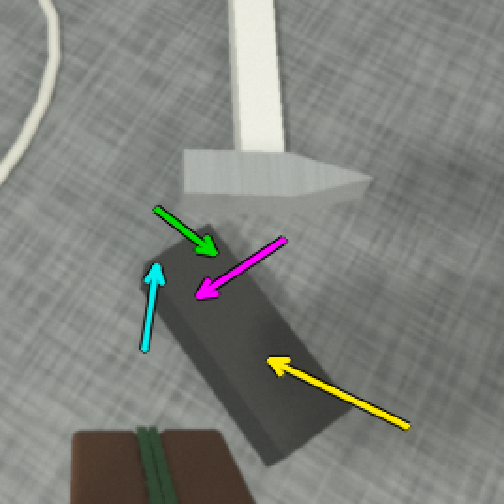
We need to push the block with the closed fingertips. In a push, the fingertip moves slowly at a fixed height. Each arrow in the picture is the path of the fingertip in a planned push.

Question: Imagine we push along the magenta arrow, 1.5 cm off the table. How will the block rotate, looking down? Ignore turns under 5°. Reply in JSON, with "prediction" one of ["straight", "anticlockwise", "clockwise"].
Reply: {"prediction": "anticlockwise"}
